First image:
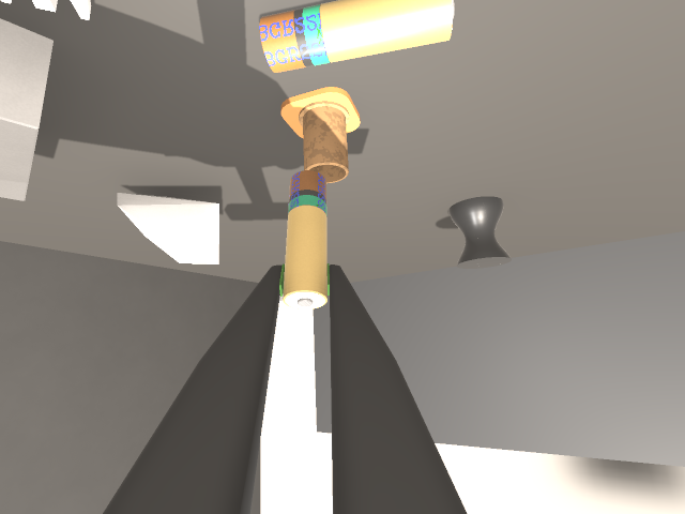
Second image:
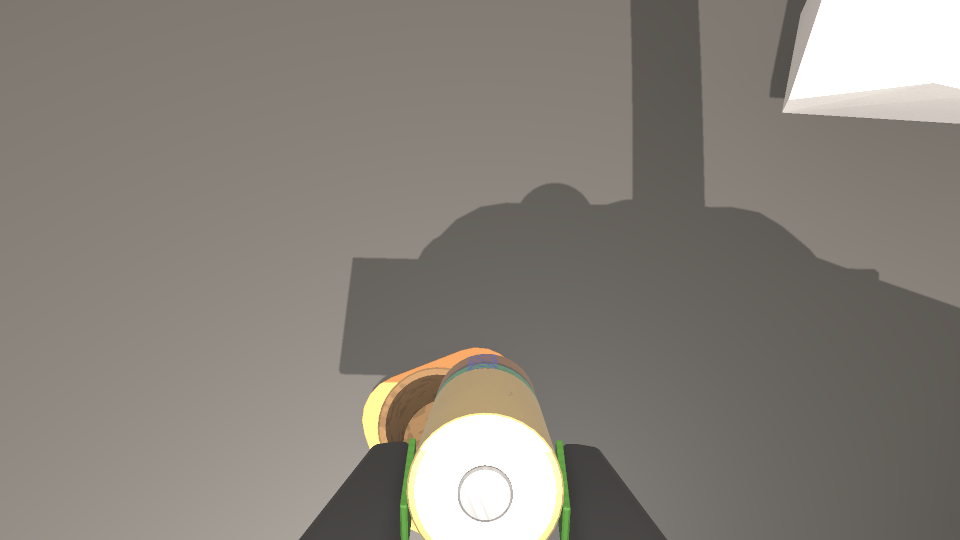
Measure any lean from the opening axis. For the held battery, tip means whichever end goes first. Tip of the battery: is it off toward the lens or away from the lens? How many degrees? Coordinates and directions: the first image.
Away from the lens, 17.7°

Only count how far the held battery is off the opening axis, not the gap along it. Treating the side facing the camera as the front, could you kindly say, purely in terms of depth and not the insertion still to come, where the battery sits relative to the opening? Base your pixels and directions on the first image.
Behind it

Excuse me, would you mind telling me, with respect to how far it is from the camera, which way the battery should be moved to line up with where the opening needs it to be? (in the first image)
Nearer the camera

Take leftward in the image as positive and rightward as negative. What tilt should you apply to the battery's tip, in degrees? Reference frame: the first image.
1.9°

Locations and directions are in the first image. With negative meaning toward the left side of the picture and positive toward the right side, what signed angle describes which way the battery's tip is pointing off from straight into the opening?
+1.9°

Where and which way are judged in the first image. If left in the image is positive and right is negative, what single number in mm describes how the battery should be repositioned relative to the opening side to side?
-9.2 mm

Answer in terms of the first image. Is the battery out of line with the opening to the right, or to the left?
left

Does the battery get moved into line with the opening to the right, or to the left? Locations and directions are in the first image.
right
